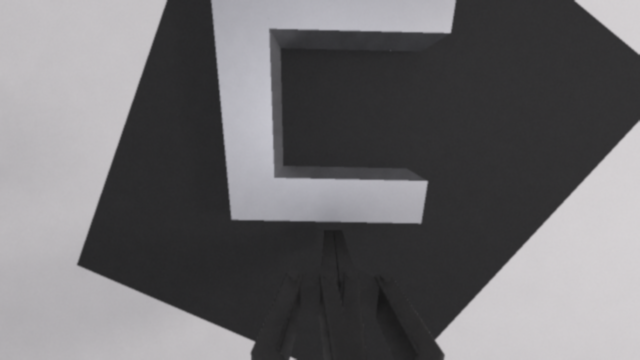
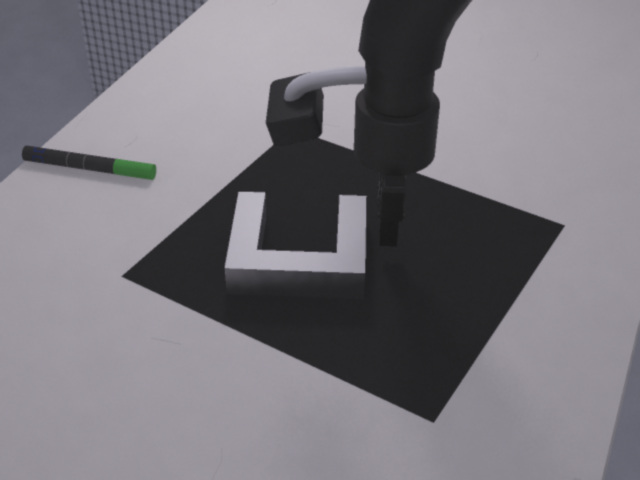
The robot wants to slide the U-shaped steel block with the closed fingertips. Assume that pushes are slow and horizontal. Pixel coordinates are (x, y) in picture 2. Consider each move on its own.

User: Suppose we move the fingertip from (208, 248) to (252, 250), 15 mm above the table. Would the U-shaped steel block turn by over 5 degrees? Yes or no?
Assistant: No

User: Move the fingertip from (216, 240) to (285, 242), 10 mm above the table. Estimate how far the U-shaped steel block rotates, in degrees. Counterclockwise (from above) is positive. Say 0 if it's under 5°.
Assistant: -8

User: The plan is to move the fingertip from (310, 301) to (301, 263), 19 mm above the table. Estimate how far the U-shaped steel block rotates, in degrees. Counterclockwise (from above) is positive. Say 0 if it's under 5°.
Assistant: 0

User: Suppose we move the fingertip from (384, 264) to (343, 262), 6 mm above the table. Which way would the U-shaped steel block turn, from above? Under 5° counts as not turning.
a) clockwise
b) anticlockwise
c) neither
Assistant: c

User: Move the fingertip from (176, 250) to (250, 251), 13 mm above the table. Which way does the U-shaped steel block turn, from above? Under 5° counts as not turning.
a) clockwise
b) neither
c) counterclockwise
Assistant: b

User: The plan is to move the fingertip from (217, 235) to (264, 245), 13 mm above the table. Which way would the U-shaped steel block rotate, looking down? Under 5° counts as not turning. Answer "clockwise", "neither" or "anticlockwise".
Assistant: neither

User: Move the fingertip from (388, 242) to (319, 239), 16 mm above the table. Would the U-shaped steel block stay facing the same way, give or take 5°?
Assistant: No

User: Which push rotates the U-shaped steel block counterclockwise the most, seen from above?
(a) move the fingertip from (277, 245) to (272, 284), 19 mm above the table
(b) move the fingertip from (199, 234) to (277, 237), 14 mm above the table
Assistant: (a)

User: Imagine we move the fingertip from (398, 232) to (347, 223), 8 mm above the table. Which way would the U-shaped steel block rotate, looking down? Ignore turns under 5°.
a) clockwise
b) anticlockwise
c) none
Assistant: b

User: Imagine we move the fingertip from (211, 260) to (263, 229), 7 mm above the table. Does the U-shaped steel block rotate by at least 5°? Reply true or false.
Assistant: true

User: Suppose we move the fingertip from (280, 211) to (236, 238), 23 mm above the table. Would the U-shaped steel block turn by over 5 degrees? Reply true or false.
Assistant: true

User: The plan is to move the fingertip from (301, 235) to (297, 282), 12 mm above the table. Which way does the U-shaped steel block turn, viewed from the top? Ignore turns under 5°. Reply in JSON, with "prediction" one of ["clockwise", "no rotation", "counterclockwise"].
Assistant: {"prediction": "no rotation"}

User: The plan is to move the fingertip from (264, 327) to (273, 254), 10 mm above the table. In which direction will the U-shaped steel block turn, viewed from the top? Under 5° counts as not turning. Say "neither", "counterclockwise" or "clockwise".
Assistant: clockwise

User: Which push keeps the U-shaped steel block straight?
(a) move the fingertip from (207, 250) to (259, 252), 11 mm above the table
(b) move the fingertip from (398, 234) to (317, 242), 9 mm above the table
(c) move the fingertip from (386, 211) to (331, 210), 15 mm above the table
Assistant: (a)
